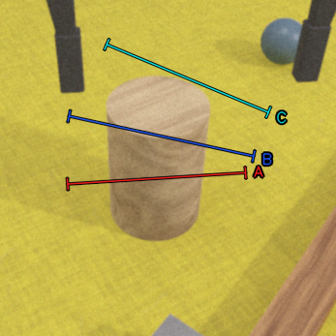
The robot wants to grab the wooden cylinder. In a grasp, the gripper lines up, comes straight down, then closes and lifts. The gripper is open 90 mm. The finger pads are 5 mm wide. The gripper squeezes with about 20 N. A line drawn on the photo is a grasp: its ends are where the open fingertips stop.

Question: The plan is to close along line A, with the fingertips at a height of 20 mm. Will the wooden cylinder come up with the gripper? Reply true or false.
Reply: true
